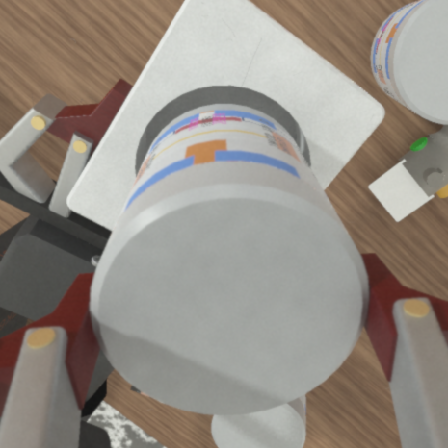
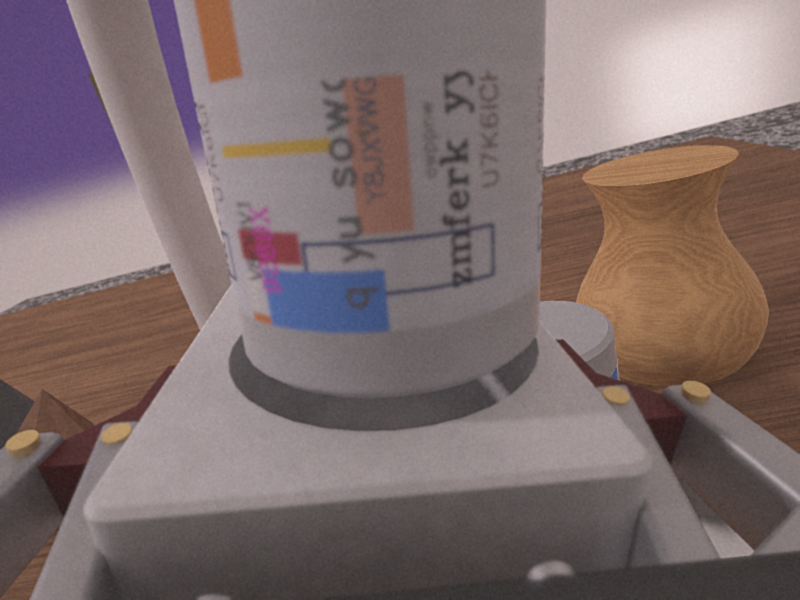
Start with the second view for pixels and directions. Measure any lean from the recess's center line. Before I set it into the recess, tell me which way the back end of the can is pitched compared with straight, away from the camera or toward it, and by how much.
Away from the camera by 3°
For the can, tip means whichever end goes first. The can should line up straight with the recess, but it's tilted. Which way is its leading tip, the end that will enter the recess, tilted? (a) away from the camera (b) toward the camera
b
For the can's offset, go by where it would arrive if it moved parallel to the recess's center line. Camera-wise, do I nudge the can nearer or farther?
farther
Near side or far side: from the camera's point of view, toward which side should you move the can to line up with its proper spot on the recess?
Far side
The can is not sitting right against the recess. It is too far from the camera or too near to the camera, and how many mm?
Too near to the camera, by 2.2 mm.
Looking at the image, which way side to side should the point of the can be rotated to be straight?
Left
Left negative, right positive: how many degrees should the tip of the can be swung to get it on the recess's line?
-3°
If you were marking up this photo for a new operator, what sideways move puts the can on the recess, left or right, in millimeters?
Left, 1.8 mm
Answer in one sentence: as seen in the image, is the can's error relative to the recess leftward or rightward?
Its error is rightward.
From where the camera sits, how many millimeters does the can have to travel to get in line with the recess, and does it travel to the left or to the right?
1.8 mm, to the left
